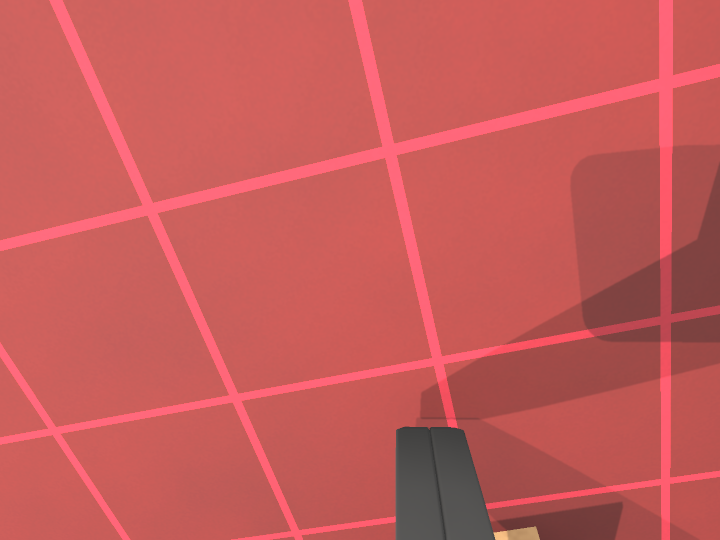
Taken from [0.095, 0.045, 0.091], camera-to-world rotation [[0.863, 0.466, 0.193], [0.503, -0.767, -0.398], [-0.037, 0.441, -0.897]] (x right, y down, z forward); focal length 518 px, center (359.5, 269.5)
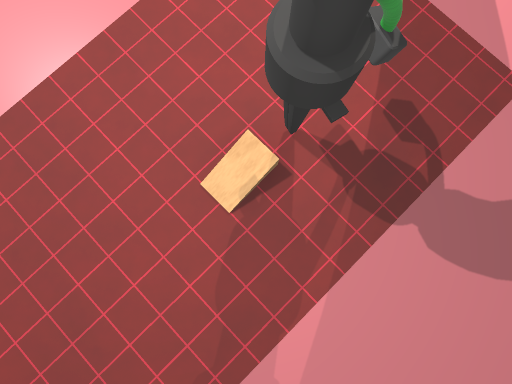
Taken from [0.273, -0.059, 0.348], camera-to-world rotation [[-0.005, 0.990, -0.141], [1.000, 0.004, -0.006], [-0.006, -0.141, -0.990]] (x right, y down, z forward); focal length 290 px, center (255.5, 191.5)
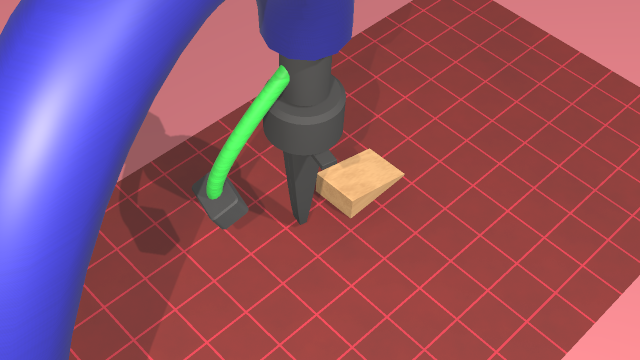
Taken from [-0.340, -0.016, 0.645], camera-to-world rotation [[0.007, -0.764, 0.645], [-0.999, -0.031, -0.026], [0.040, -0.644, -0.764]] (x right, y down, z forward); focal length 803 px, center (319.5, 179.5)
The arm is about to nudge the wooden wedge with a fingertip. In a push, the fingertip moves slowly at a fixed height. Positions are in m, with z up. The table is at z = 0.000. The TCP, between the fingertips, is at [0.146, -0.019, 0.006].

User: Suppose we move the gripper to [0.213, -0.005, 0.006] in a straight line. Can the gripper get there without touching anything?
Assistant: Yes
